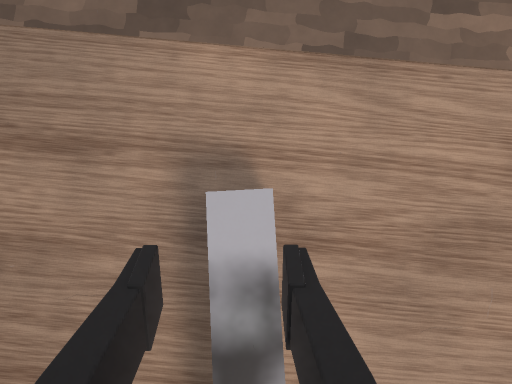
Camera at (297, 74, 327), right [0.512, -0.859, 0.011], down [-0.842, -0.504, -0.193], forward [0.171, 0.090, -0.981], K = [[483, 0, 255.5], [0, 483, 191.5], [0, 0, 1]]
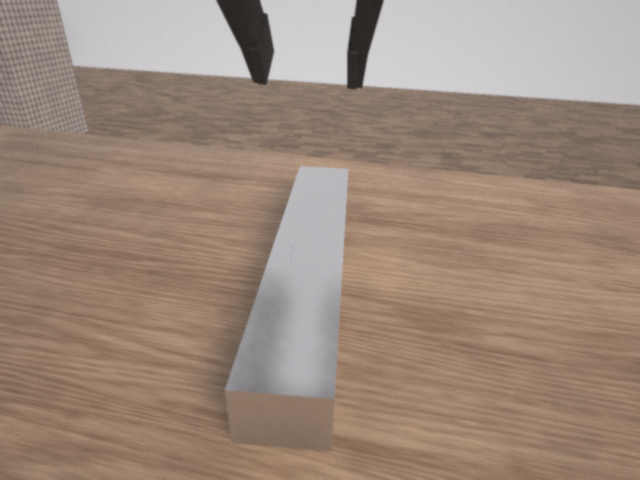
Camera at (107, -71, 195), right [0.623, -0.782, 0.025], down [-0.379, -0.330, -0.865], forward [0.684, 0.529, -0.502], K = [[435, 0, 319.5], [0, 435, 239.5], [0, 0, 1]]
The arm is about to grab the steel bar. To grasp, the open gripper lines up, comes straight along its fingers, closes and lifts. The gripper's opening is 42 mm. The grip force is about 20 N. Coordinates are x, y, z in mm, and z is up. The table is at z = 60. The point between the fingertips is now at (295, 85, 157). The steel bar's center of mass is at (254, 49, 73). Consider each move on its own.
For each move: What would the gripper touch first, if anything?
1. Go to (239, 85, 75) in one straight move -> The steel bar
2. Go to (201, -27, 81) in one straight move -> The steel bar
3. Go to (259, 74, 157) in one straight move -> Nothing
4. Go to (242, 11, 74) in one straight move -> The steel bar
